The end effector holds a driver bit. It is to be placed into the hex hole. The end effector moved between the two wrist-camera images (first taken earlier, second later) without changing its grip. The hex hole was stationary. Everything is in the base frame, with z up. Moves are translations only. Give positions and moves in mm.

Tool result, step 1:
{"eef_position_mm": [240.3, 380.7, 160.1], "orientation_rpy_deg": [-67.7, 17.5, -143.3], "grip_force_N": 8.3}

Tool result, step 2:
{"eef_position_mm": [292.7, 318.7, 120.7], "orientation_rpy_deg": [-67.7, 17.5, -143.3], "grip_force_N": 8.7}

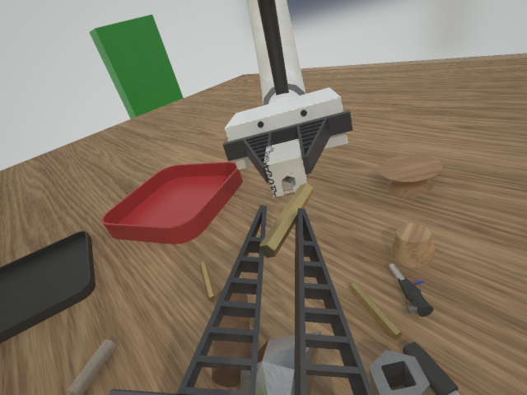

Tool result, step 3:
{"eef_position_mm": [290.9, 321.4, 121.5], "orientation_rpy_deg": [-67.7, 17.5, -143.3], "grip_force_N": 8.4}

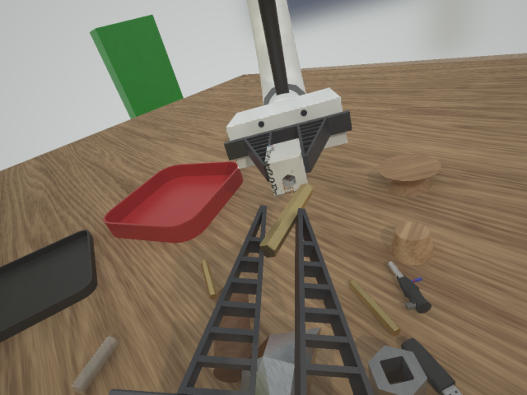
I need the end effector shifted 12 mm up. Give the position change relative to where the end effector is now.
[0.0, 0.0, 12.0]
